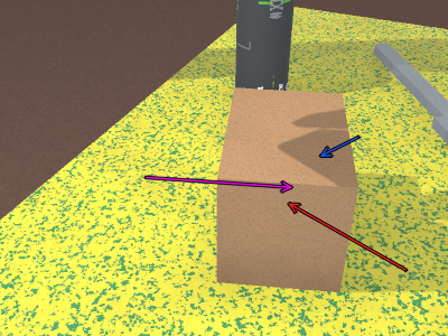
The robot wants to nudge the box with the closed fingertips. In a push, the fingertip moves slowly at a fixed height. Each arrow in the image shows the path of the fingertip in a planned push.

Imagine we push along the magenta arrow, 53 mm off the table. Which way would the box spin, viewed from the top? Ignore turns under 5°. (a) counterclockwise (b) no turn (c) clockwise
a

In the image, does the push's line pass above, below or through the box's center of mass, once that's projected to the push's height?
Below it

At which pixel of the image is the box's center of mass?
(283, 182)

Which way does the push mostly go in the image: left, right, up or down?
right

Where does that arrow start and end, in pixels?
From (145, 177) to (291, 187)
